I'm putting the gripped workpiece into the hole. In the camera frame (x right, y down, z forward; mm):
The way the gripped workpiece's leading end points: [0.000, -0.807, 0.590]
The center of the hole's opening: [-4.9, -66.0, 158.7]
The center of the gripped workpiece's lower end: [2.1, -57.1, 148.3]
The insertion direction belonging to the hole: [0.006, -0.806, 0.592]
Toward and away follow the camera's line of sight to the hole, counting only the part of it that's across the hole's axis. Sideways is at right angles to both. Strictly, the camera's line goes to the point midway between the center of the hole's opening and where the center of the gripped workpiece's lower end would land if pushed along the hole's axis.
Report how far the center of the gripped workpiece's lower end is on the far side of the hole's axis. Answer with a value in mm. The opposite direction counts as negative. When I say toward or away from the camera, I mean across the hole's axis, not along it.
-3.3
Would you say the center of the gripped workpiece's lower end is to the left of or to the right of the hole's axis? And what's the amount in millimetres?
7.0 mm right
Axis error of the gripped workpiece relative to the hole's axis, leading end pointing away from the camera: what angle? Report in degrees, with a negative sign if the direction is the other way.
0
